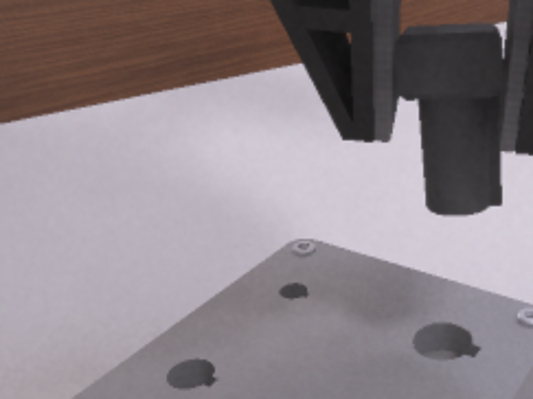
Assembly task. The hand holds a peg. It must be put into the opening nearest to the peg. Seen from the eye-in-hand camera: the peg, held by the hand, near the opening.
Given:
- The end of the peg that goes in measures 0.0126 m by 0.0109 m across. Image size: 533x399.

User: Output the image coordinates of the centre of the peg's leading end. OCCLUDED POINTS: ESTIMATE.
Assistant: x=458, y=205
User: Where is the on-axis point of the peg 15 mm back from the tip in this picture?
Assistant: x=453, y=115
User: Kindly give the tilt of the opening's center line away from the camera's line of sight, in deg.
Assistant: 51.1
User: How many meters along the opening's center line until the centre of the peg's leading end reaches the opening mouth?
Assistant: 0.0295 m
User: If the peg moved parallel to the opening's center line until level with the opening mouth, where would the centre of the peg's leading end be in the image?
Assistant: x=454, y=344
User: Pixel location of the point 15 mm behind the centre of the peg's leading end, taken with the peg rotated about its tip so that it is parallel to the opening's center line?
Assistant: x=461, y=119
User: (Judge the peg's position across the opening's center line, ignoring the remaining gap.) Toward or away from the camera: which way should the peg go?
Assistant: Away from the camera
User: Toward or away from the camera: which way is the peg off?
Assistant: Toward the camera
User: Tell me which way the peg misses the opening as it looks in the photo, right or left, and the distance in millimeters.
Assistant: Right, 2.3 millimeters
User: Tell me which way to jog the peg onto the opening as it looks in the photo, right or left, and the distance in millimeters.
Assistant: Left, 2.3 millimeters
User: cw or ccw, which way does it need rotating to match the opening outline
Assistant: cw
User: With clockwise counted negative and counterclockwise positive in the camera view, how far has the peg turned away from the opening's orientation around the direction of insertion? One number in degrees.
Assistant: +25.4°
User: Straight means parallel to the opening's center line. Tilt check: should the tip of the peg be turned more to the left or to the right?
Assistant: left
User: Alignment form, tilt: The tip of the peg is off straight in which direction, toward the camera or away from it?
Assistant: The tip is off straight by 8.6° toward the camera.
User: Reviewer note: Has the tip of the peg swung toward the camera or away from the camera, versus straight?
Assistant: The tip has swung 8.6° toward the camera.
